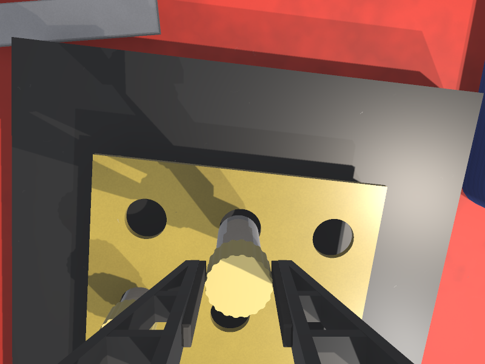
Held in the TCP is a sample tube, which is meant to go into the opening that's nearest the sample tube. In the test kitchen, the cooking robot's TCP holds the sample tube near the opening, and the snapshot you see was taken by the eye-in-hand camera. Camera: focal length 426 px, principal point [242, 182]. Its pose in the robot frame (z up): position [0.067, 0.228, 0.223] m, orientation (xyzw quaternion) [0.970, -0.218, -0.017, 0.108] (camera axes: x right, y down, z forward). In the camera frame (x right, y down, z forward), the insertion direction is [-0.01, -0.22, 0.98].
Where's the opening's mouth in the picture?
[240, 228]
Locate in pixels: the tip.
[238, 233]
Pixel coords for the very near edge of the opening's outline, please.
[239, 208]
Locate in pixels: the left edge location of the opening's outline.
[219, 229]
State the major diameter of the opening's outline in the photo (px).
42
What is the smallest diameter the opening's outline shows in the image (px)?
39
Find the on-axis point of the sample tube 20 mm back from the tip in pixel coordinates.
[238, 253]
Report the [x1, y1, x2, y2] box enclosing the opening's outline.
[219, 208, 261, 248]
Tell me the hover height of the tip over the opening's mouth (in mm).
7.6
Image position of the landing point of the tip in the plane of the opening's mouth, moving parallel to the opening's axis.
[238, 227]
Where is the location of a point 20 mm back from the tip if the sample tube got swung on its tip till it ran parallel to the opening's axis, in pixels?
[238, 253]
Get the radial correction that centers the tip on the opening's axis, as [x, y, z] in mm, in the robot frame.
[0.5, -0.9, 0.0]
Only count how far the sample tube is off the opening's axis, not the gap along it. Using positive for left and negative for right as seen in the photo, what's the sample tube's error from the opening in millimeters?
+0.8 mm
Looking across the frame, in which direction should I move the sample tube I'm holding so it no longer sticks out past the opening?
To the right.
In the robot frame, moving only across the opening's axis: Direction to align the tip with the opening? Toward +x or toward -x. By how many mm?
0.5 mm +x
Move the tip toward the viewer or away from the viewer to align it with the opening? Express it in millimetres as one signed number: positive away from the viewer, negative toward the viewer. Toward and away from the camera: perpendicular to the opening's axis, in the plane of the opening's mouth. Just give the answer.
0.6
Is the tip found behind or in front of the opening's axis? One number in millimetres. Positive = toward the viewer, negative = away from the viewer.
0.6
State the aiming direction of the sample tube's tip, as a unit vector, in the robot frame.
[0.00, 0.00, -1.00]
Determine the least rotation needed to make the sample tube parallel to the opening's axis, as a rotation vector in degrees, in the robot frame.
[0, 0, 0]
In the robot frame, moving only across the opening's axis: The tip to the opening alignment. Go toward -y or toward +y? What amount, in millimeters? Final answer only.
0.9 mm -y
